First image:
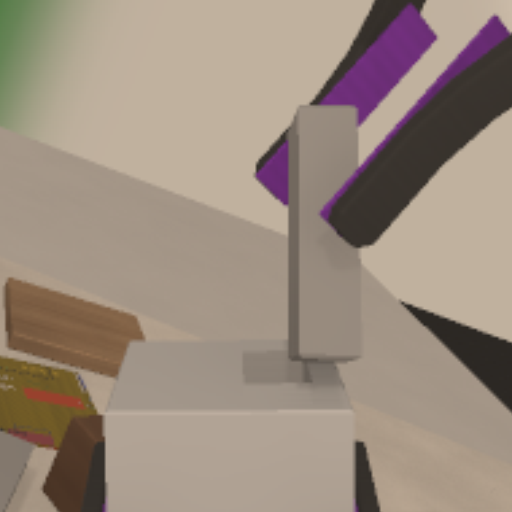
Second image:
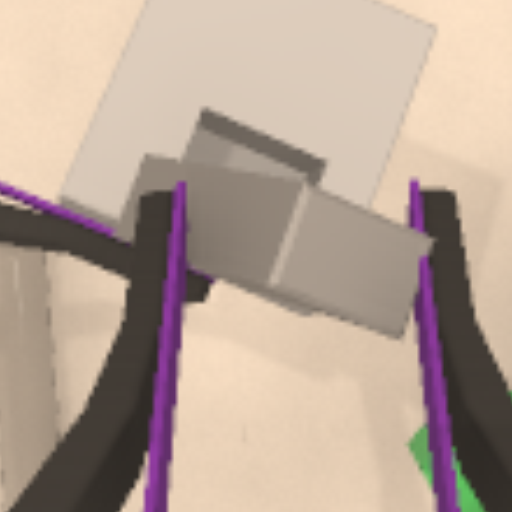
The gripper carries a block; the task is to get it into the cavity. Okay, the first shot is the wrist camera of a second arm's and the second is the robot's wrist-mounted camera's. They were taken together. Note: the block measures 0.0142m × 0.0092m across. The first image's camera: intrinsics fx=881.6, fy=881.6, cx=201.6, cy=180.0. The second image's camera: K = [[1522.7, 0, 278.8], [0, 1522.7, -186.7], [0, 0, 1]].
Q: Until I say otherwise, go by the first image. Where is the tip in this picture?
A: (323, 360)
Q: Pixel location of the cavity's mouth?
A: (275, 366)
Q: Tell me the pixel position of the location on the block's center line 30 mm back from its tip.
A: (321, 171)
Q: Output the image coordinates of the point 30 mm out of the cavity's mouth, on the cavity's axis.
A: (274, 180)
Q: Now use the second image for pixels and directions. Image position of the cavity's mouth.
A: (248, 177)
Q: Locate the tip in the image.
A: (182, 217)
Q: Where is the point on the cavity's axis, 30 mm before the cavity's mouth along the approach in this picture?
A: (285, 147)
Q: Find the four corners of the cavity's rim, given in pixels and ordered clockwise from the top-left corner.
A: (203, 106), (328, 161), (293, 249), (166, 193)
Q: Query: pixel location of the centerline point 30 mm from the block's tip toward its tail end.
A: (308, 250)
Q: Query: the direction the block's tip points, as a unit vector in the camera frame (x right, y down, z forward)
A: [-0.44, 0.13, 0.89]
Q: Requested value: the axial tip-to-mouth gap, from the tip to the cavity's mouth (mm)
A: 3 mm
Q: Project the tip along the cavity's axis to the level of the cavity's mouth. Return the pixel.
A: (181, 219)
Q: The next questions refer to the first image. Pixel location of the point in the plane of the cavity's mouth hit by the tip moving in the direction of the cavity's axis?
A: (323, 377)
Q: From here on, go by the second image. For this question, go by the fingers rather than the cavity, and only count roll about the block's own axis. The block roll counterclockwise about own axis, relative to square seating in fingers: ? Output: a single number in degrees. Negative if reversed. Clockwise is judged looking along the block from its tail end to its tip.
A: -23
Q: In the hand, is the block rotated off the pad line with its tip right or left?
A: Left
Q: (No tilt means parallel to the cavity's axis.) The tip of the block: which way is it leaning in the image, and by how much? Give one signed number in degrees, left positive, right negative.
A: 18°
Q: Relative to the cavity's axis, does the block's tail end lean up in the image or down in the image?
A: Down
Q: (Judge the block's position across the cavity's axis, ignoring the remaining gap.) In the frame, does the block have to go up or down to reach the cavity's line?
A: It has to go up in the frame.
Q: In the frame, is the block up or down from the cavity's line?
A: It's down from the line in the frame.
